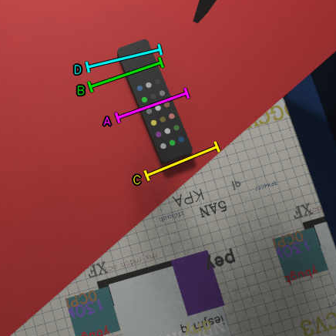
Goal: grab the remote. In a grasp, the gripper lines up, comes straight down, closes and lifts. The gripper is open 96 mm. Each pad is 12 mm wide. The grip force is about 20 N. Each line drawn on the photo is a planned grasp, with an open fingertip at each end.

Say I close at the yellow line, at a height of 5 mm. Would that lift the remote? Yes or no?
No
